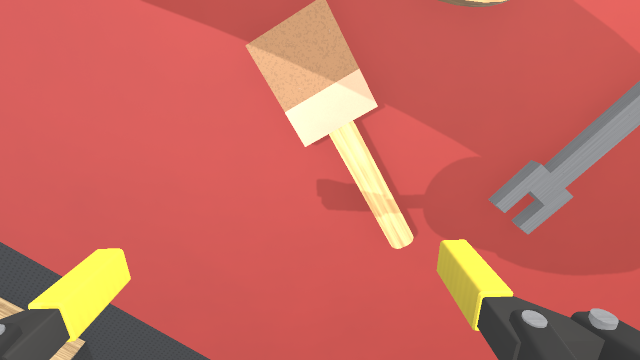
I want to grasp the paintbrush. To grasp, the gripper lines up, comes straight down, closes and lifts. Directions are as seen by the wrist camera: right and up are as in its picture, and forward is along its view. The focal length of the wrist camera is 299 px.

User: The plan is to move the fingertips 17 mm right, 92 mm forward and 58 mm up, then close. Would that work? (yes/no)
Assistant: no

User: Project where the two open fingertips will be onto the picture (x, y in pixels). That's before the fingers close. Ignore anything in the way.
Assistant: (246, 133) and (408, 129)

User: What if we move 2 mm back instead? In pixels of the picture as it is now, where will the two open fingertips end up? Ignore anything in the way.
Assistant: (123, 266) and (440, 257)

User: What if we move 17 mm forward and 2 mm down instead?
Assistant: (156, 255) and (420, 249)

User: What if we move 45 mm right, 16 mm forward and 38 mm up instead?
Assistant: (269, 154) and (536, 147)

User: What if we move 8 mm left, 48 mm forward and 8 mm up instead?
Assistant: (174, 221) and (383, 216)
